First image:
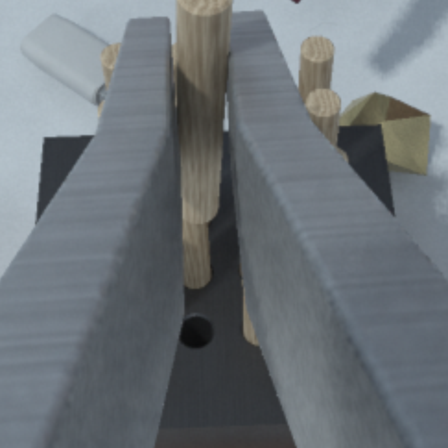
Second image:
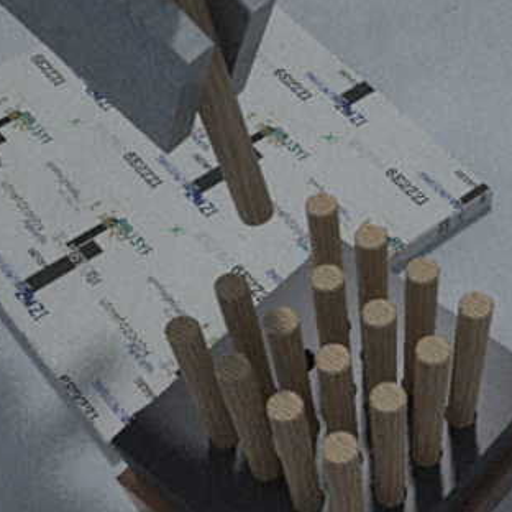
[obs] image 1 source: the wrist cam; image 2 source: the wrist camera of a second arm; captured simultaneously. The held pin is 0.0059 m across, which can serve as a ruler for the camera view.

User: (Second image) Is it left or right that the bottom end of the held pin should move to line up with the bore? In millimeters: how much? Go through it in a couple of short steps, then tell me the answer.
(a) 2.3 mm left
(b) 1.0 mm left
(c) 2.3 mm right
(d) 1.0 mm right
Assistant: Tip at (257, 214), bore at (300, 361)
Gap along the axis ≈ 44.9 mm
Pushed straight in, it lands at (290, 365)
Its miss has a component of 10.7 px left
Scale that way ≈ 4.68 px/mm
Offset = 10.7 / 4.68 = 2.3 mm
Final answer: c

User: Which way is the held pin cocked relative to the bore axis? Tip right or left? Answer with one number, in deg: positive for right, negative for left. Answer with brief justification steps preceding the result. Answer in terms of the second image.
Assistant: Tip at (257, 214)
20 mm back along its center line: (219, 110)
If it were straight, that would be at (235, 112)
The difference has a component of 15.2 px left
At about 7.1 px/mm, that's 15.2 / 7.1 = 2.1 mm
Its upper end leans asin(2.1 / 20) = 6° that way, so its tip points right
Final answer: 6

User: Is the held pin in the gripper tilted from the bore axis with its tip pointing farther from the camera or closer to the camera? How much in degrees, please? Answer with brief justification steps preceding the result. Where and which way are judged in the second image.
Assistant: If it were straight, the held pin would be seen about 44° from end-on
It's seen about 47° from end-on
Its upper end leans 47 - 44 = 3° farther from the camera, so its tip points closer to the camera
Final answer: 3° closer
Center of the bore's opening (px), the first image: (195, 330)
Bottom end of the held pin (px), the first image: (197, 206)
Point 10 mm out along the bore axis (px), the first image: (193, 306)
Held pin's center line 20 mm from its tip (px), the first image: (199, 140)
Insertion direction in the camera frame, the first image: [0.02, 0.61, 0.79]
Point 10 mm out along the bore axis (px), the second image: (294, 333)
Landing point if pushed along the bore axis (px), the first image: (208, 335)
